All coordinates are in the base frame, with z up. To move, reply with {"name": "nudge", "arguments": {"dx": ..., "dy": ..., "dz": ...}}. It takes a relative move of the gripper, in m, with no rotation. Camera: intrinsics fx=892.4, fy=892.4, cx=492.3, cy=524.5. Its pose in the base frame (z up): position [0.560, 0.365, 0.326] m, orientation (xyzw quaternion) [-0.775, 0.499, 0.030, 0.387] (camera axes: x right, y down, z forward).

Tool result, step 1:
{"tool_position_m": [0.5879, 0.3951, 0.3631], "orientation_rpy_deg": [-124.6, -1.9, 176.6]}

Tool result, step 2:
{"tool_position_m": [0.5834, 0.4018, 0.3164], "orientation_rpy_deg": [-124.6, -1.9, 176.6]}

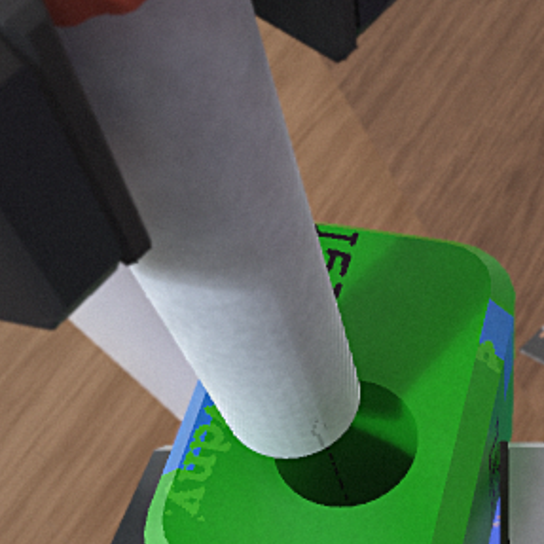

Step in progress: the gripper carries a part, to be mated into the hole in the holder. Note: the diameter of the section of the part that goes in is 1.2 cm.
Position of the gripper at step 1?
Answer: [0.5879, 0.3951, 0.3631]
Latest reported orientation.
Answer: [-124.6, -1.9, 176.6]
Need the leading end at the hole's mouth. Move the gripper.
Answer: {"name": "nudge", "arguments": {"dx": 0.0002, "dy": -0.0023, "dz": -0.0054}}
